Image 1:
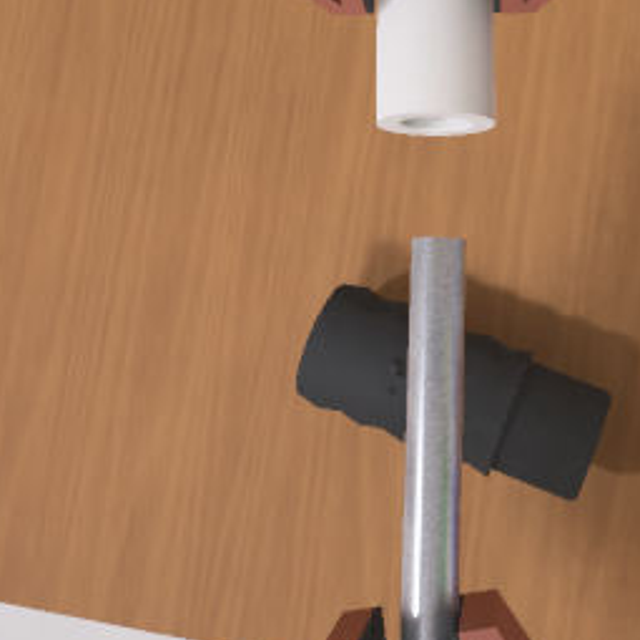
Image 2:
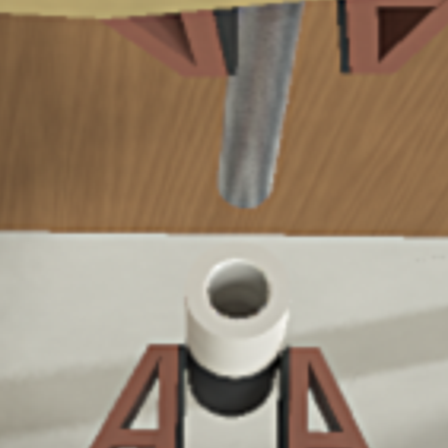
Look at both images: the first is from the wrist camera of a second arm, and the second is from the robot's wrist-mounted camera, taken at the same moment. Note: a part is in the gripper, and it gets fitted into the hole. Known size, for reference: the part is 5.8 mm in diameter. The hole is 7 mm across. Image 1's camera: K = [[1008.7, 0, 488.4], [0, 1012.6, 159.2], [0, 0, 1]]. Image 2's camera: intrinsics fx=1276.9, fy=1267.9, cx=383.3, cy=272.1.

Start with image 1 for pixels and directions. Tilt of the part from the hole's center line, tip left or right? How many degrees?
right, 1°
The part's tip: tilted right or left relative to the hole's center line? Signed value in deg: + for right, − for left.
1
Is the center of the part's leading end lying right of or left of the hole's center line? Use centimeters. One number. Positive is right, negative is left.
0.0
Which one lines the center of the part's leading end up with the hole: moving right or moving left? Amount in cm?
0.0 cm
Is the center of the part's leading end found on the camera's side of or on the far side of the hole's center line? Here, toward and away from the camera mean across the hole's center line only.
far side
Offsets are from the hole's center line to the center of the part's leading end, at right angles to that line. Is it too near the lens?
No
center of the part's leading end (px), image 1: (439, 240)
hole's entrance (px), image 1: (435, 124)
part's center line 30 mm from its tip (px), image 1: (431, 535)
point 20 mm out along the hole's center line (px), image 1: (435, 326)
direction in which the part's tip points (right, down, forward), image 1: [0.02, -0.98, 0.18]
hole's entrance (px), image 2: (238, 289)
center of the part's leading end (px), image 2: (244, 183)
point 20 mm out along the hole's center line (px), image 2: (244, 216)
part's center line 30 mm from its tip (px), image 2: (264, 34)
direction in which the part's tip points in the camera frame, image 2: [-0.16, 0.37, 0.92]
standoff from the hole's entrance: 1.1 cm
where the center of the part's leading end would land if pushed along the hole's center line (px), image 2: (241, 224)
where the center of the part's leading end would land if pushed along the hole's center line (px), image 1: (439, 139)
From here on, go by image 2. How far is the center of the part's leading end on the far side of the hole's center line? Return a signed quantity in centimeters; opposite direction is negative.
0.8
